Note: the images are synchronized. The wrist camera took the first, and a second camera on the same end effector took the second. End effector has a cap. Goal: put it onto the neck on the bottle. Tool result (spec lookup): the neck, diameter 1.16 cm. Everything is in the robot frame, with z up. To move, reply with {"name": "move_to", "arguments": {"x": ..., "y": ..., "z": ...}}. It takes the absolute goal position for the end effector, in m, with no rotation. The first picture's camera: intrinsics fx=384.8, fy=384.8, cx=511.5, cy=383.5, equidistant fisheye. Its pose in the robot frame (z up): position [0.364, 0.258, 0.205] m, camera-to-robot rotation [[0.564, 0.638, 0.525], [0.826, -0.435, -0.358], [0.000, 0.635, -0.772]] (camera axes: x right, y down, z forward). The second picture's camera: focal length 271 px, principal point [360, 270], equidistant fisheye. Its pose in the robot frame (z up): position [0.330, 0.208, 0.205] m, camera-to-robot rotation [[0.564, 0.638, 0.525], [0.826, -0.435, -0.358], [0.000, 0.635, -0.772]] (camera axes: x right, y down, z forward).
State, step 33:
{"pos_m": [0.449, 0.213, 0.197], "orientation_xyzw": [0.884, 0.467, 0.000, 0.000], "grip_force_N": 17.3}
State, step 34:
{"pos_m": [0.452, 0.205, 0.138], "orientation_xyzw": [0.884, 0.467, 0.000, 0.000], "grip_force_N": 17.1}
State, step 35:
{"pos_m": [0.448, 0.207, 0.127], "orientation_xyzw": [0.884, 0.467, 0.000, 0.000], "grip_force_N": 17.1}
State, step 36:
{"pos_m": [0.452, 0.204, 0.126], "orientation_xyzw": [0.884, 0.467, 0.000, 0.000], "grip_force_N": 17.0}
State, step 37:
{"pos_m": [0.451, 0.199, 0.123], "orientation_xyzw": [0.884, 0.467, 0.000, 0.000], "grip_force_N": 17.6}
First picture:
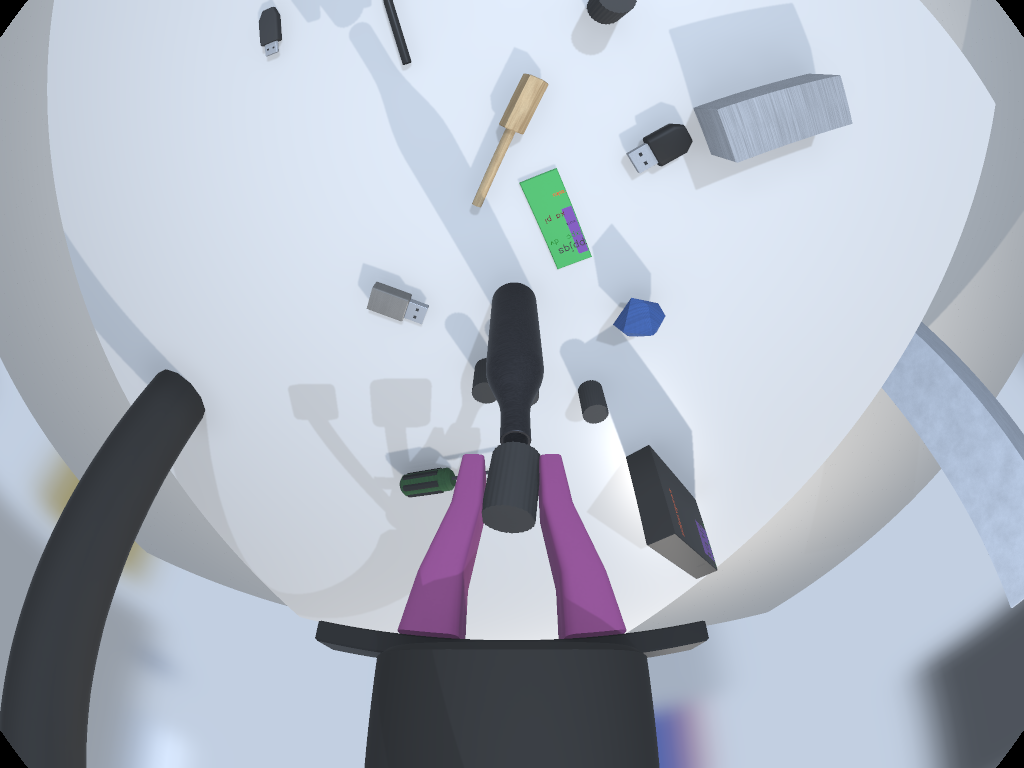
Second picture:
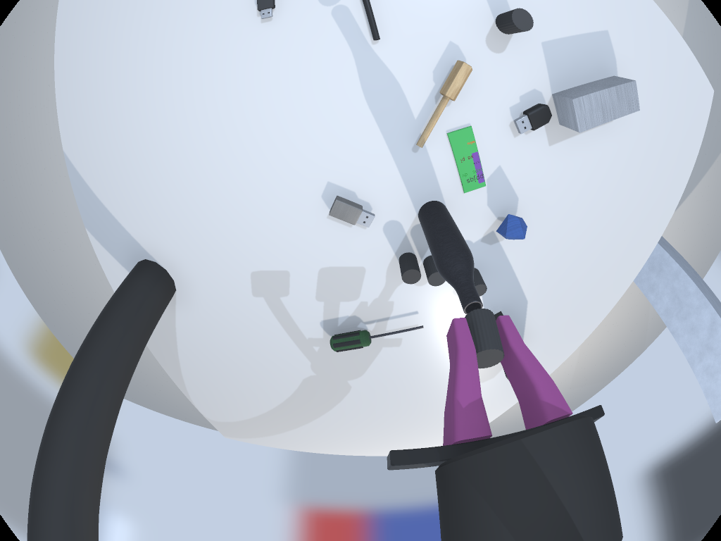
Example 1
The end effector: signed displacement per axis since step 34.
[-0.001, -0.006, -0.015]
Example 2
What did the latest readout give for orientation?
[0.884, 0.467, 0.000, 0.000]
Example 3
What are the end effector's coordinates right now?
[0.451, 0.199, 0.123]
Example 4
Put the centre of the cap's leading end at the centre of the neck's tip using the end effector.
{"name": "move_to", "arguments": {"x": 0.451, "y": 0.198, "z": 0.114}}
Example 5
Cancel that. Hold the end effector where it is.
{"name": "move_to", "arguments": {"x": 0.451, "y": 0.199, "z": 0.123}}
